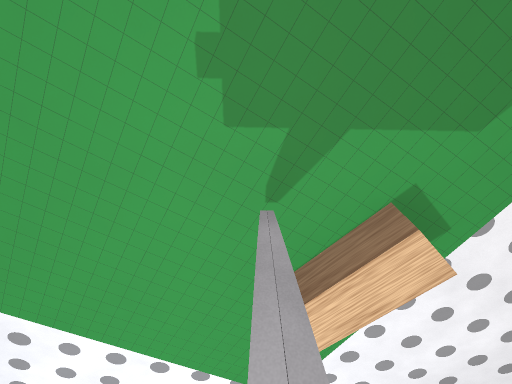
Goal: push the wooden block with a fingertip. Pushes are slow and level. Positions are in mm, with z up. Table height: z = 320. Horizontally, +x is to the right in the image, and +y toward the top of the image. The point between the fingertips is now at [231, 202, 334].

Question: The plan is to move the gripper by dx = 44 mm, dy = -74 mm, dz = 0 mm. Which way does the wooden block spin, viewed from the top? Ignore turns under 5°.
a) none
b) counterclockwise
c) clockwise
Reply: b
